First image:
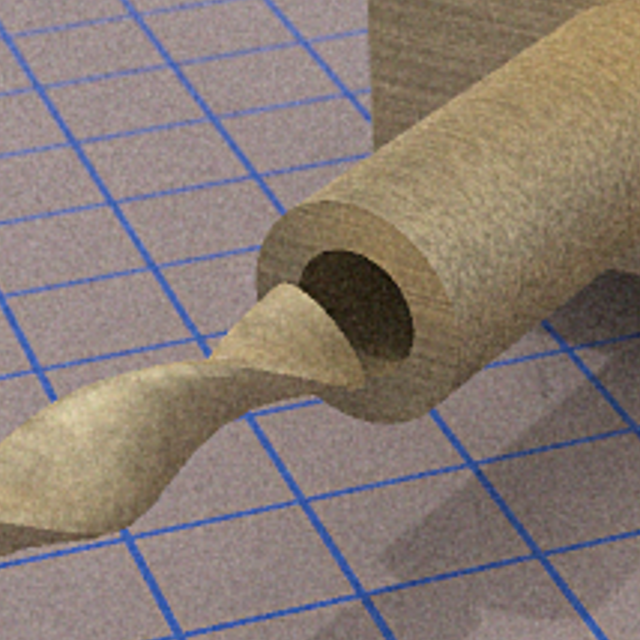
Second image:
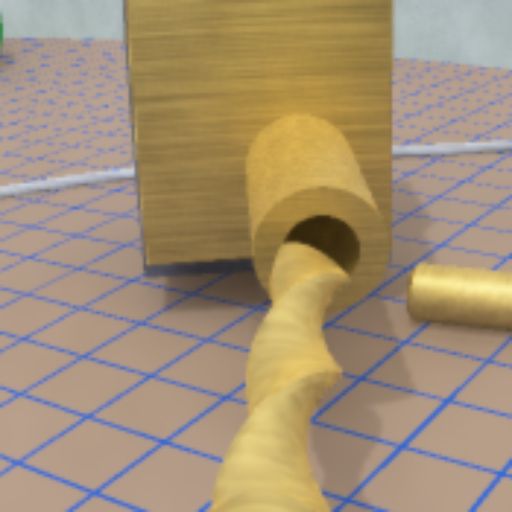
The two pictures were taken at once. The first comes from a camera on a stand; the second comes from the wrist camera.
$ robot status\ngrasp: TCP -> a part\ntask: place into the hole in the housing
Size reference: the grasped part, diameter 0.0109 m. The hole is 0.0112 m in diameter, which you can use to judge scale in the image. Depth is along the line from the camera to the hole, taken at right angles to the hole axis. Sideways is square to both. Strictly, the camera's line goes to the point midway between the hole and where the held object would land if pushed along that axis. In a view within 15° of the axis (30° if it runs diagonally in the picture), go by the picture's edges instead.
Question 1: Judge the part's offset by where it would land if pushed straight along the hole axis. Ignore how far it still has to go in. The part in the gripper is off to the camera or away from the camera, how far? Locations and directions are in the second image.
Away from the camera, 0.7 mm.
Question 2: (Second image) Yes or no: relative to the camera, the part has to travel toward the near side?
Yes
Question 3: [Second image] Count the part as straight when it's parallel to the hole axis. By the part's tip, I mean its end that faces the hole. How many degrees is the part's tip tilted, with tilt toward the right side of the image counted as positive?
8°
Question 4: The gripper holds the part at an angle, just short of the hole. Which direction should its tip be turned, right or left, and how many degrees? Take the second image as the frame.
Left, 8 degrees
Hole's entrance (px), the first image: (355, 313)
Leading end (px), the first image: (320, 335)
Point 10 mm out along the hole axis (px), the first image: (282, 367)
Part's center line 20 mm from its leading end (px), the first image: (138, 437)
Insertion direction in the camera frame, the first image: [0.57, -0.40, 0.72]
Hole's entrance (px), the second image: (321, 252)
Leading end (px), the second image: (313, 266)
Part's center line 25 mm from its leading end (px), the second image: (299, 344)
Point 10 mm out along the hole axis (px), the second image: (327, 278)
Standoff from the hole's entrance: 2.9 mm
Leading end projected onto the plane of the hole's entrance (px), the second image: (311, 259)
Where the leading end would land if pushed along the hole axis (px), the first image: (341, 320)
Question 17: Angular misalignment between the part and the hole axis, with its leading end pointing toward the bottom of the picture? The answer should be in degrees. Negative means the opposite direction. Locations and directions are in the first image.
6
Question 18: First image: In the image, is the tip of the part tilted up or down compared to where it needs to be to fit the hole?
down
